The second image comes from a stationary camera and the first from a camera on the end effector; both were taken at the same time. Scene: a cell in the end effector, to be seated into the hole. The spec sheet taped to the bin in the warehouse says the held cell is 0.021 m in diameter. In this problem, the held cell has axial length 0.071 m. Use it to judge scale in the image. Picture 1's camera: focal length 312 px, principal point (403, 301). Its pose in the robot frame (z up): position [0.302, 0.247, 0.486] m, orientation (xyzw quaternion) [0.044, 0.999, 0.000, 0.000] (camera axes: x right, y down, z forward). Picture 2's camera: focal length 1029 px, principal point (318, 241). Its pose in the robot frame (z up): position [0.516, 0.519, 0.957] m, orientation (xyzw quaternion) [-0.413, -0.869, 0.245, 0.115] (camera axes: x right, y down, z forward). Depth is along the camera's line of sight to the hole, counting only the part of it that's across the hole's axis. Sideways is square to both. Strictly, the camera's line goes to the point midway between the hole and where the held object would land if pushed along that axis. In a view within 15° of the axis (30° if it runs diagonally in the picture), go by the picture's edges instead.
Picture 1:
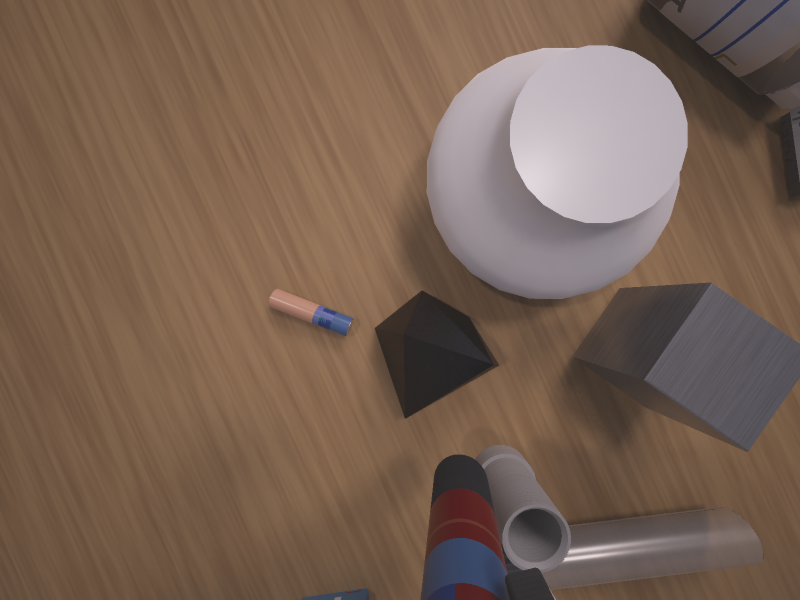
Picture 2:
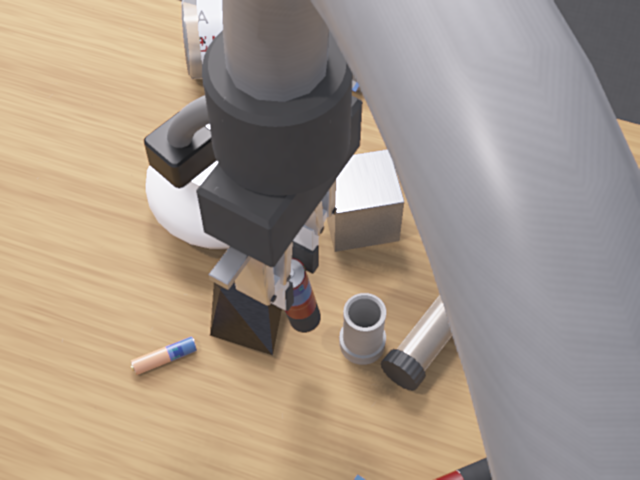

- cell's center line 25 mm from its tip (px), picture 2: (299, 303)
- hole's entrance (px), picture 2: (364, 311)
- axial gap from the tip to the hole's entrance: 2 mm
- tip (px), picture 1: (460, 480)
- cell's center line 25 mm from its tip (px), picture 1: (462, 523)
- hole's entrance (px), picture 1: (536, 538)
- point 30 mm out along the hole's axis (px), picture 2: (366, 289)
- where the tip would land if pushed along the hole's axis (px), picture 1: (459, 478)
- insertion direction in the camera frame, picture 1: [0.00, 0.00, 1.00]
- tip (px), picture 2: (305, 317)
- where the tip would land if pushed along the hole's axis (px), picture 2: (305, 319)

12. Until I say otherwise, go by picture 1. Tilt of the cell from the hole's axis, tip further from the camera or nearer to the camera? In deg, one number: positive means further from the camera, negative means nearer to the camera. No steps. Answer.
5

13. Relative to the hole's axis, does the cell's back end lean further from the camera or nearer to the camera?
nearer

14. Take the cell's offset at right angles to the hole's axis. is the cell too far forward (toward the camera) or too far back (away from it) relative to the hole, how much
too far forward, 35 mm

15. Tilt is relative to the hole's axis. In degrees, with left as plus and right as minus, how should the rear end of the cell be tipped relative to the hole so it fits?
-7°

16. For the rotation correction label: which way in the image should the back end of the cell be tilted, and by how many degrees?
Right, 7°

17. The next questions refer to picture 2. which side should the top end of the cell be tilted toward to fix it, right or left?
right

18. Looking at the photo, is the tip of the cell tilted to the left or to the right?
To the right.
